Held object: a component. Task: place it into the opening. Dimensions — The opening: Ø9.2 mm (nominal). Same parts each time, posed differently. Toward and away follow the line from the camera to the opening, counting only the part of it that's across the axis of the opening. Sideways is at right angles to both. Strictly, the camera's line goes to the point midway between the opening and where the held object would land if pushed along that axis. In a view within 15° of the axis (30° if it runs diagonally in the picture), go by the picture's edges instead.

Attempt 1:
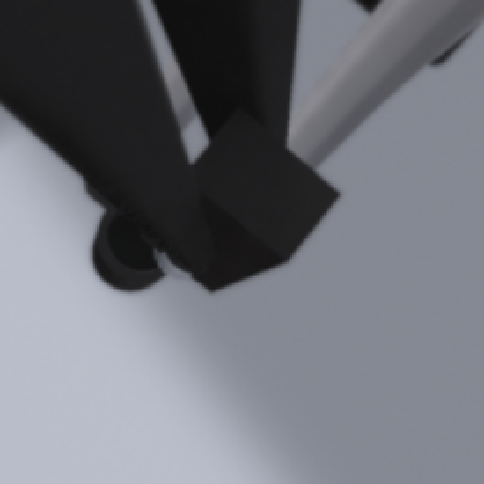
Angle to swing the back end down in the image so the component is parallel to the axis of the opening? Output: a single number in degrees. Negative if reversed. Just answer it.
0

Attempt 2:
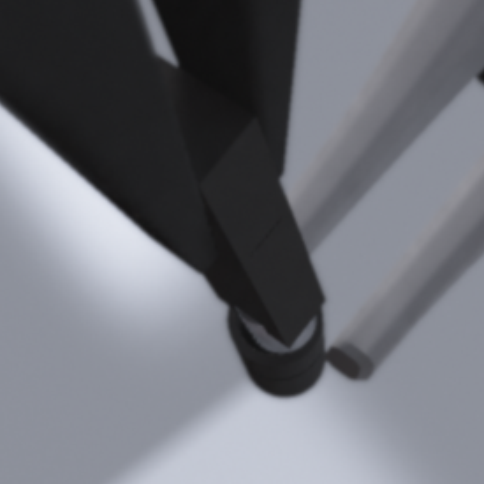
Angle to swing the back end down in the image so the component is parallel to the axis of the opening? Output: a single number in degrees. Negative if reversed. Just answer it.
5

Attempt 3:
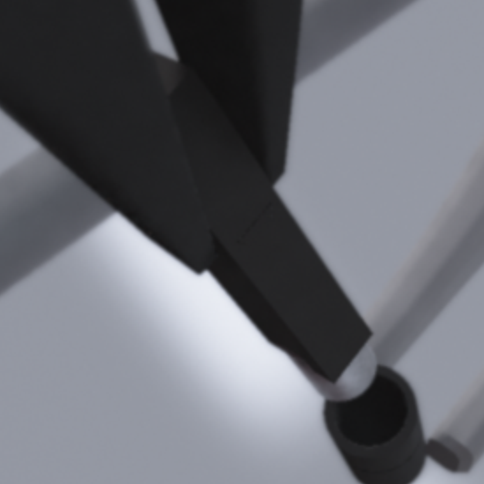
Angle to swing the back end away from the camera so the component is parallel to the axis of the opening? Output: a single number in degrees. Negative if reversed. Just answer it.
-16

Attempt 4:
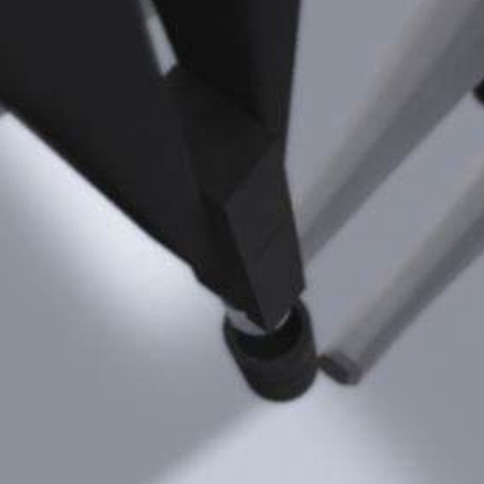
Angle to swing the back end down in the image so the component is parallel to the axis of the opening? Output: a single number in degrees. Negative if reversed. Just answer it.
0

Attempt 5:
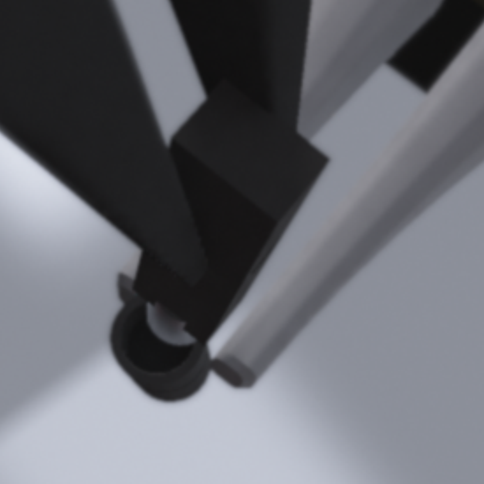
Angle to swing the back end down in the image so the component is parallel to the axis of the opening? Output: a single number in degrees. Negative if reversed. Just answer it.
5

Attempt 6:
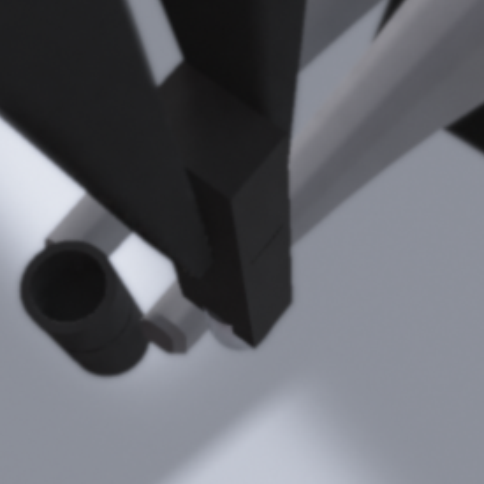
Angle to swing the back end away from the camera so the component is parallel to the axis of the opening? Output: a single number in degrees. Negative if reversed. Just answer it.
-1

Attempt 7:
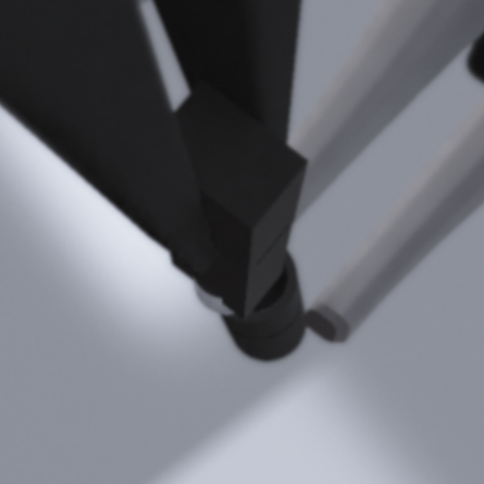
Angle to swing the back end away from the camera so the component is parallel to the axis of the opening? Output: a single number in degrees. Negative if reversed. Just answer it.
7

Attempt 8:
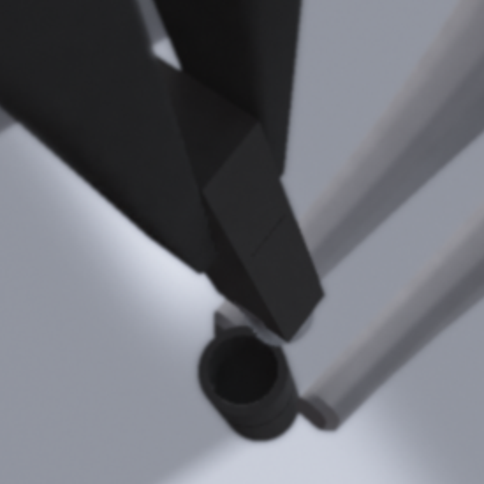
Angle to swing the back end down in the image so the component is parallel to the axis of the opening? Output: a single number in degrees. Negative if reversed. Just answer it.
2
